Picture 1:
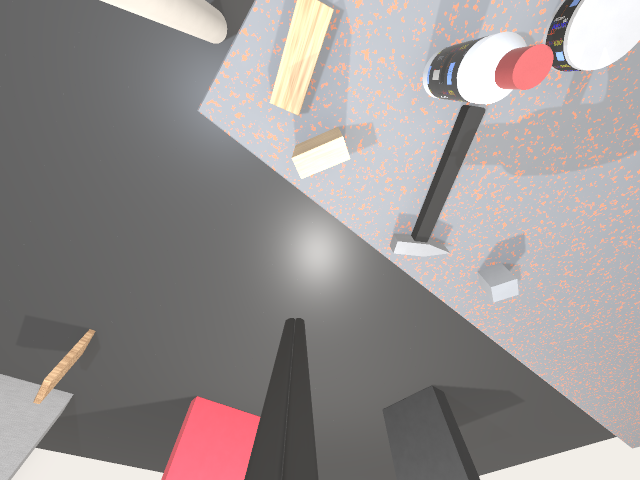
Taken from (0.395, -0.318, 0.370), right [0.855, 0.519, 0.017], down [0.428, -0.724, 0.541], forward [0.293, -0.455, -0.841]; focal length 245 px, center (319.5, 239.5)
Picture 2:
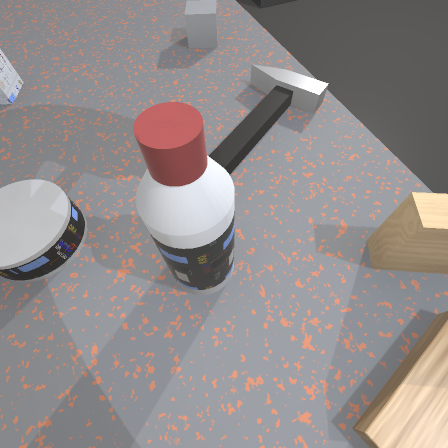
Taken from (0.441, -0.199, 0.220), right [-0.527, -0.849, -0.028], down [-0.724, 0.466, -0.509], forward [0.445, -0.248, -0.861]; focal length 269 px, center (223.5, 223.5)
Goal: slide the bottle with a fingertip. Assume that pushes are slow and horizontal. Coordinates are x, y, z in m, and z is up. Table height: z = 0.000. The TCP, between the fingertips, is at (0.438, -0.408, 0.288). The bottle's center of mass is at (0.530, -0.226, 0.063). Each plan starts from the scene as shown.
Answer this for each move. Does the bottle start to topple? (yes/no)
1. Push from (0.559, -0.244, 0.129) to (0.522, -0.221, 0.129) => yes
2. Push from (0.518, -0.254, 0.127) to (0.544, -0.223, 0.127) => yes
